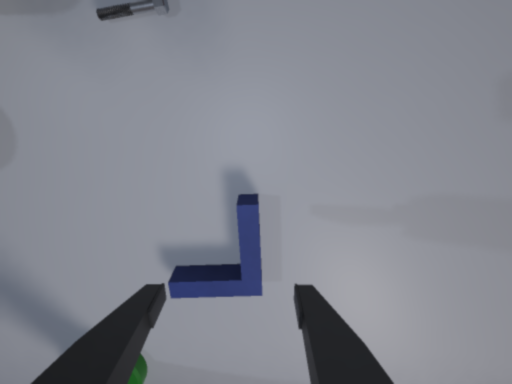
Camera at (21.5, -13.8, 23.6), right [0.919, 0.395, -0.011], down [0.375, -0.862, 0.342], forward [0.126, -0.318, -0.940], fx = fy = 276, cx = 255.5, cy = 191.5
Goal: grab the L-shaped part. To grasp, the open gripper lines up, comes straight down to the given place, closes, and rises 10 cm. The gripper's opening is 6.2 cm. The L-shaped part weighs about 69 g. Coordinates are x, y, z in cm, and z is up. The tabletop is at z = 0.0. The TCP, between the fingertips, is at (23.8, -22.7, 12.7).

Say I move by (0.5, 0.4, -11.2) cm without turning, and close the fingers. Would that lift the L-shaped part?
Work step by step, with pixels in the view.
Open fingertips: (213, 200) and (285, 200)
Their height above the table: 1.5 cm
Way in: clear.
The fingers overlap it by 1.1 cm from their tips.
Width at the pads: 1.8 cm
Once gripped, the pads press on it head-on.
Weight: about 69 g
Center of mass: (232, 260), 6.3 cm horizontally from the middle of where it's gripped
The pads can hold that.
Answer: Yes

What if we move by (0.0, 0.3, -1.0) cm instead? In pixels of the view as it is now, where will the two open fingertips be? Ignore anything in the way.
(173, 274) and (293, 274)

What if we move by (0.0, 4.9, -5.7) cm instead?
(218, 169) and (317, 169)
